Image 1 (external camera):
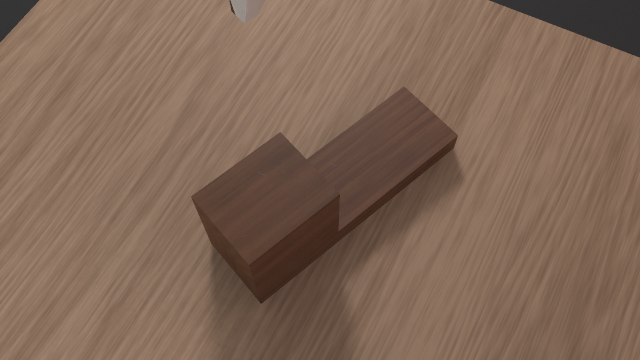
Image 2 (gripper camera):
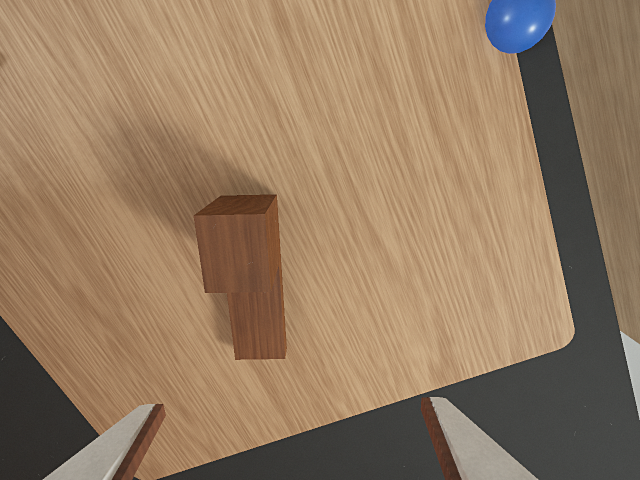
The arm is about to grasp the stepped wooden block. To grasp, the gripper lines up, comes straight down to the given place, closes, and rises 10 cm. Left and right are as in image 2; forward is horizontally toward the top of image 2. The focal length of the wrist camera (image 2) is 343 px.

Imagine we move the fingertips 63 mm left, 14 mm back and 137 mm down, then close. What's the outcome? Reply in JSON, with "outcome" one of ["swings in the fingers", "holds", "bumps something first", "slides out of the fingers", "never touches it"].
{"outcome": "bumps something first"}

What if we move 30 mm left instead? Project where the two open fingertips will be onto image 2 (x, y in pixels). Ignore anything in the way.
[56, 408] and [309, 402]

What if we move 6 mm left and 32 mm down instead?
[187, 338] and [379, 333]

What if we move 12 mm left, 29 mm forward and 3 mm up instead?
[91, 320] and [385, 312]
